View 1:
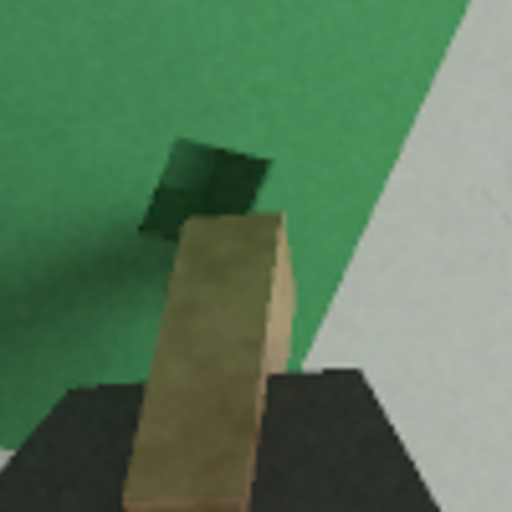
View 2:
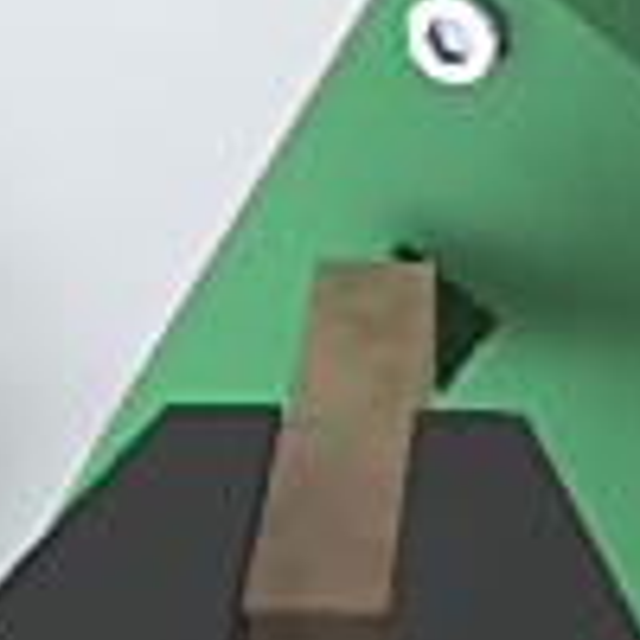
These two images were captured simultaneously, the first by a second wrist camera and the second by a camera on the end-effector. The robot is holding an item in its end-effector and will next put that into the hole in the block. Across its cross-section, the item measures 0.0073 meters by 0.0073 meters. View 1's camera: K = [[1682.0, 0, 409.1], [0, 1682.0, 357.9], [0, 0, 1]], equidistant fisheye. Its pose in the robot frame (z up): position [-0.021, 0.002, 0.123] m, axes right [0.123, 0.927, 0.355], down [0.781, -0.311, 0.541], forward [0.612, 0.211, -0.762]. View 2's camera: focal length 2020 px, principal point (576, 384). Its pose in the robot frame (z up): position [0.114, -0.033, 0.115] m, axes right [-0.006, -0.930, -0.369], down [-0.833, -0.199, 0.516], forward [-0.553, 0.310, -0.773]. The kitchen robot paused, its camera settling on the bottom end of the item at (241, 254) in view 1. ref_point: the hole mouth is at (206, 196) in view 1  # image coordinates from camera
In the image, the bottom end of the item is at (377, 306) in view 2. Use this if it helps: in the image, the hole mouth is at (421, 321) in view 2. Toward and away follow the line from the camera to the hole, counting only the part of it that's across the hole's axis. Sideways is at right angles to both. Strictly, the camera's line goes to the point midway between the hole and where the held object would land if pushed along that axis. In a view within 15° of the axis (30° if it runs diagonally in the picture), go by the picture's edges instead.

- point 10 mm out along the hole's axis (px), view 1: (242, 262)
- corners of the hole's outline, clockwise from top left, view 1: (177, 139), (271, 162), (234, 251), (141, 231)
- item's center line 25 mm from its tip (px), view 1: (205, 469)
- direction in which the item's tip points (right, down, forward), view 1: [0.01, -0.59, 0.81]
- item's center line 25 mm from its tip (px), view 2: (336, 569)
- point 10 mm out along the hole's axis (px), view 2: (352, 401)
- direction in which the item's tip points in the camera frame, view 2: [0.01, -0.59, 0.81]
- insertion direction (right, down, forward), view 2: [0.37, -0.52, 0.77]
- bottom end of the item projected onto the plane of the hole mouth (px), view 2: (406, 275)
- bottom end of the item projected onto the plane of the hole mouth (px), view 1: (226, 228)
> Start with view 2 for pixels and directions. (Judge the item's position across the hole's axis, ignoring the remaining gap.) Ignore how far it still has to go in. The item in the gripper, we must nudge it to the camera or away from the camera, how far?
Away from the camera, 2 mm.
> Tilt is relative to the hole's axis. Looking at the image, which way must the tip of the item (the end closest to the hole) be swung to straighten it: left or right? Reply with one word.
right
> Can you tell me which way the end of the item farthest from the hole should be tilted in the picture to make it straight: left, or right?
Left
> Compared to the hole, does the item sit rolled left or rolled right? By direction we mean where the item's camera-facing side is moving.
left
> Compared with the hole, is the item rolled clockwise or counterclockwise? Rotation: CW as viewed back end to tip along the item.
counterclockwise
